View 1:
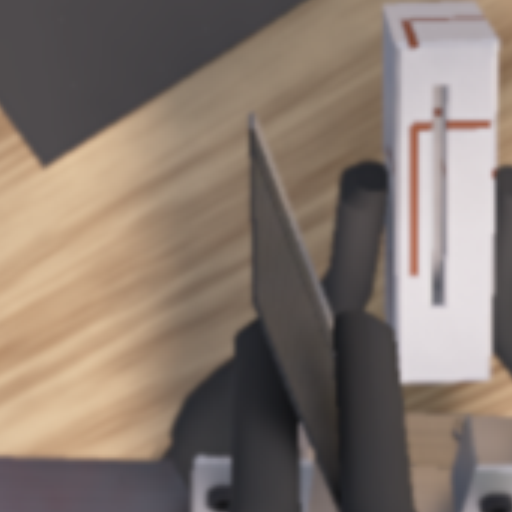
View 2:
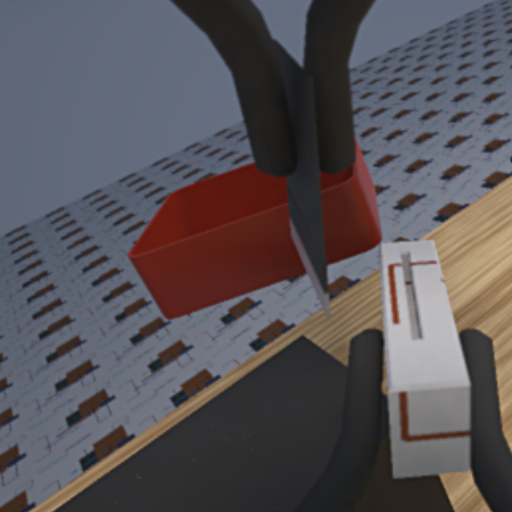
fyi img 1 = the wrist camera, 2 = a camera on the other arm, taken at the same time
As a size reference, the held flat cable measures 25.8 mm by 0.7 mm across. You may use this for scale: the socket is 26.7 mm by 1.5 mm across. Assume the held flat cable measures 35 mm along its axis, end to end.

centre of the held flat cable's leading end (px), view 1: [291, 217]
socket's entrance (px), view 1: [439, 200]
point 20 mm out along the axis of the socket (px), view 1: [467, 291]
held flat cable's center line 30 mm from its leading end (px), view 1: [305, 393]
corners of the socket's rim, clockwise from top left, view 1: [433, 87], [447, 86], [445, 306], [431, 306]
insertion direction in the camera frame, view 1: [0.01, -0.31, 0.95]
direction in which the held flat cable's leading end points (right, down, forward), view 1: [-0.02, -0.36, 0.93]
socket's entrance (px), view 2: [410, 290]
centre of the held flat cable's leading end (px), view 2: [308, 271]
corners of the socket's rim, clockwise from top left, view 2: [400, 252], [408, 252], [422, 338], [412, 338]
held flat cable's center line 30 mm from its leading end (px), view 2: [293, 92]
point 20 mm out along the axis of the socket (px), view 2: [405, 179]
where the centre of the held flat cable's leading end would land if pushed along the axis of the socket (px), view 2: [311, 295]
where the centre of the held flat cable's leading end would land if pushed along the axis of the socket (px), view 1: [290, 198]
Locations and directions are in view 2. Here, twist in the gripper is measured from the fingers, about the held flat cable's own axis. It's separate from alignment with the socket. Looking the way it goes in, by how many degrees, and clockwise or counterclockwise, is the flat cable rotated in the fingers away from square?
It's rotated 17° counterclockwise away from square.
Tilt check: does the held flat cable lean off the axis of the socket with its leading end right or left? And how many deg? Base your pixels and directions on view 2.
left, 2°
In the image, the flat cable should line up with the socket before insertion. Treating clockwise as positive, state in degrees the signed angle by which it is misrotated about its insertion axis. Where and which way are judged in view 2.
-17°
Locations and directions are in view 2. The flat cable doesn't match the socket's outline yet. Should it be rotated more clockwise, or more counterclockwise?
It should be rotated more clockwise.
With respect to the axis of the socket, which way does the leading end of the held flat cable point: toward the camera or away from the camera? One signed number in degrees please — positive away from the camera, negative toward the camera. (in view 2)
3
